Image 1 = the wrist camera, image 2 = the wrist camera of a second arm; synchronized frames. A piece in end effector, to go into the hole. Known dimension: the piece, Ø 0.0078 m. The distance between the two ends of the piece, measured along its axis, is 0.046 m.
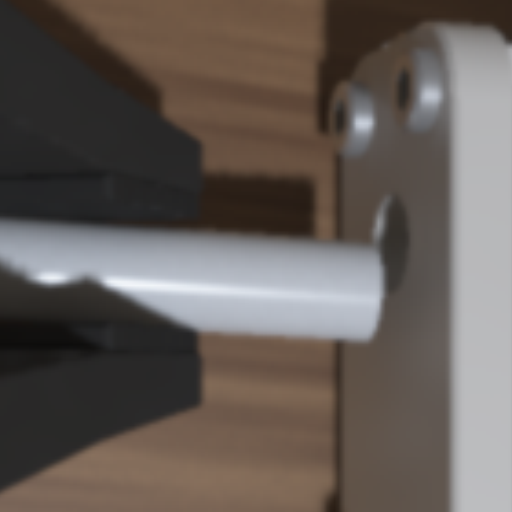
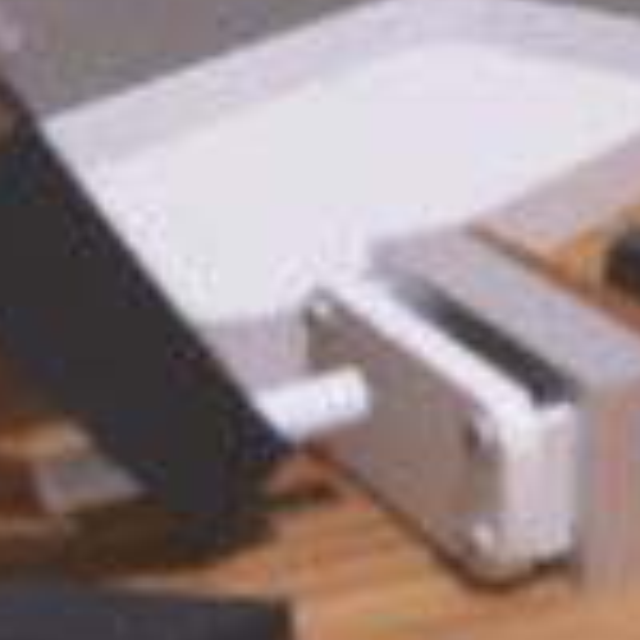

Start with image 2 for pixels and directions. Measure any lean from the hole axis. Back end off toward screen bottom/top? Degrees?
Toward screen bottom, 3°

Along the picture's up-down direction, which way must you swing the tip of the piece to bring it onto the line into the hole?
Downward

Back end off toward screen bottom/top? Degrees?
Toward screen bottom, 3°

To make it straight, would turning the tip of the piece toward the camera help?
No

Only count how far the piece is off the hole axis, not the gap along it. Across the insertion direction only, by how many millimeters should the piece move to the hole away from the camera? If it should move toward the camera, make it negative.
+4 mm

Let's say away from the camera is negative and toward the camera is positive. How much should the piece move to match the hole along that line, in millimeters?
-4 mm
